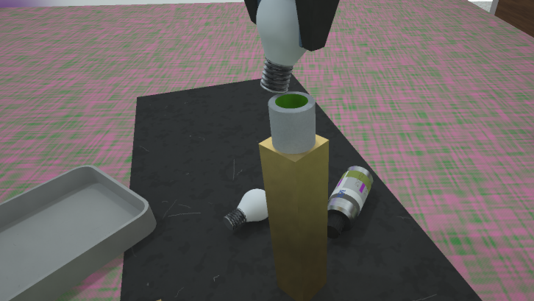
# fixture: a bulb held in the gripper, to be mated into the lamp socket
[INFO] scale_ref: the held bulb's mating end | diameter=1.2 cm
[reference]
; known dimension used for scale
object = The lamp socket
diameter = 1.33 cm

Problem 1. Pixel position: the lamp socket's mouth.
x=291, y=101
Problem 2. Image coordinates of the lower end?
x=273, y=87
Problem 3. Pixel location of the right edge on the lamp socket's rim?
x=308, y=100
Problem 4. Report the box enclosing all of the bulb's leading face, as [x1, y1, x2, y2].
[260, 81, 287, 94]
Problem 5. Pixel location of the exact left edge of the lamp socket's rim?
x=275, y=101
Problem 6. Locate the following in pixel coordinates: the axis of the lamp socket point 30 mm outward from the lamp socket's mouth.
x=286, y=20
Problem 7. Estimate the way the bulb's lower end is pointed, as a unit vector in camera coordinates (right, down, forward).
[-0.28, 0.78, 0.57]
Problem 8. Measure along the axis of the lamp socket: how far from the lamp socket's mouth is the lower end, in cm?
0.17 cm
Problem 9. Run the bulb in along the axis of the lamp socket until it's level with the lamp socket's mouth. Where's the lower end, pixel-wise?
x=274, y=91
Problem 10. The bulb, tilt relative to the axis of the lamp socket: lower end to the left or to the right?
left
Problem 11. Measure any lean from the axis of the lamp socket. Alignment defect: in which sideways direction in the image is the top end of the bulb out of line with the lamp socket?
Right
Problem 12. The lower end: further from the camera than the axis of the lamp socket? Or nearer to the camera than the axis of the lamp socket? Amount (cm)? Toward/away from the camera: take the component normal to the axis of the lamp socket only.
0.98 cm further
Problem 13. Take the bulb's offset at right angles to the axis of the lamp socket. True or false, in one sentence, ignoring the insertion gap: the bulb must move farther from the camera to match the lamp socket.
False, it must not move farther from the camera.
